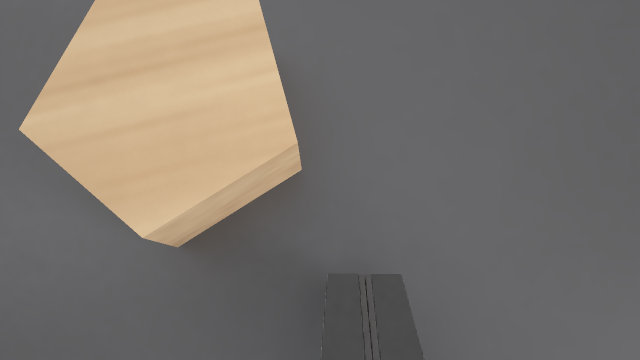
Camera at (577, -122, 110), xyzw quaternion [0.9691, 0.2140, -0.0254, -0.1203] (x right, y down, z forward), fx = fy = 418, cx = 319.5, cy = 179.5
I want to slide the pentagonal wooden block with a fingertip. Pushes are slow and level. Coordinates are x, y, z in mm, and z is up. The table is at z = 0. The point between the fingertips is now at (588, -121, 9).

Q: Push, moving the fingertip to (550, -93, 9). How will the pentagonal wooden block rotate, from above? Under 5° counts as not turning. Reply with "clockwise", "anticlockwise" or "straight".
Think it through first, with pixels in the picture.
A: The push goes from (362, 296) to (267, 131).
In the picture, it goes mostly up.
The center of mass is at (180, 113).
The push's line passes right of the center of mass.
Pushing up, right of the center of mass, turns it counterclockwise.
Answer: anticlockwise

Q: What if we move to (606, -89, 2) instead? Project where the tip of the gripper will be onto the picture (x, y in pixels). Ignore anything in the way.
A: (473, 214)
